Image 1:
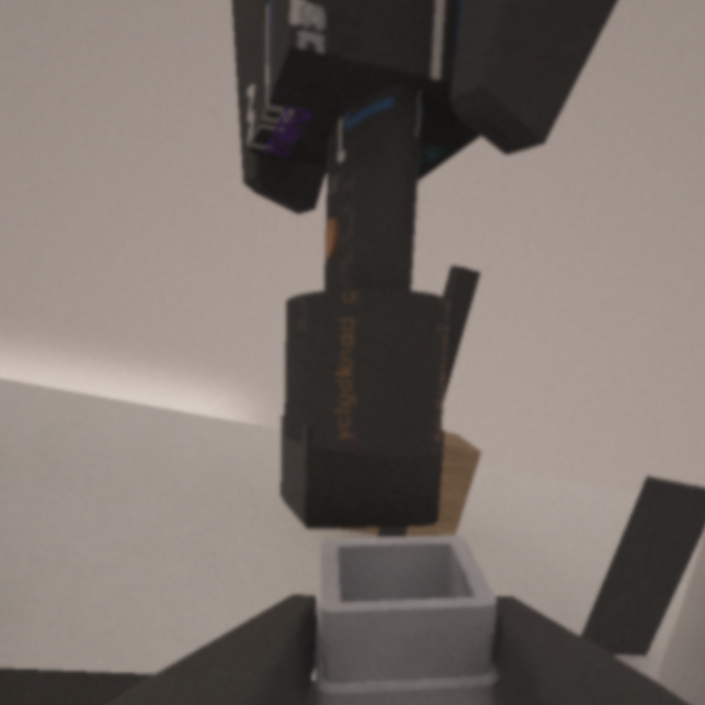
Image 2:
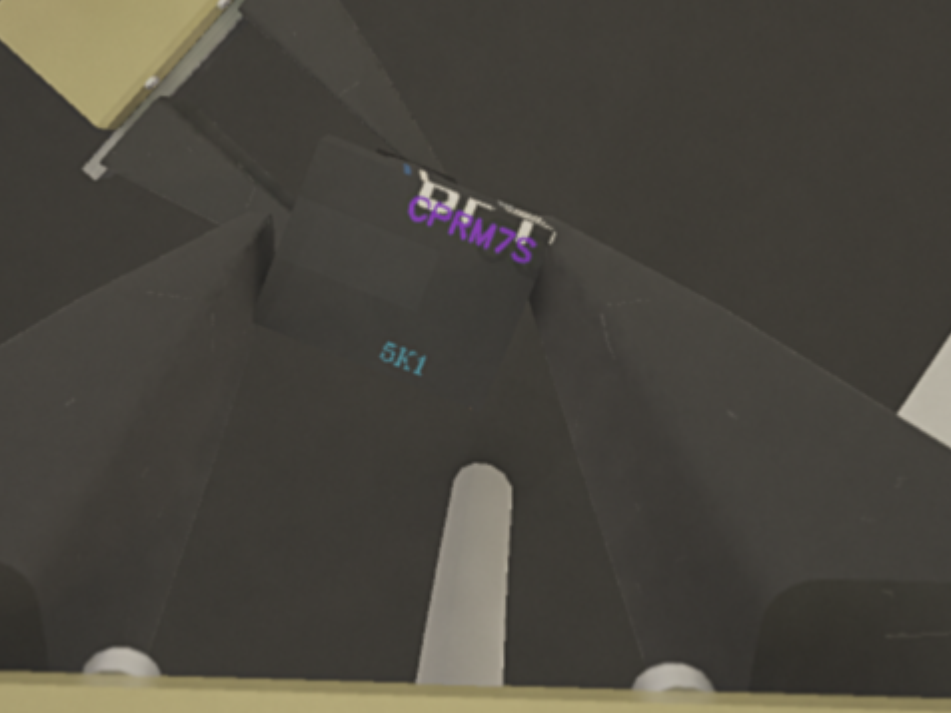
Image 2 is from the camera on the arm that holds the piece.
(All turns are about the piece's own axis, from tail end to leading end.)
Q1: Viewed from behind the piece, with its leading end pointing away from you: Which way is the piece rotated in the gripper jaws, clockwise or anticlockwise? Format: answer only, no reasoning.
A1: clockwise
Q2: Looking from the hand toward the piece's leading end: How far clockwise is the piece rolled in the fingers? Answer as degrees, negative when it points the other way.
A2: 21
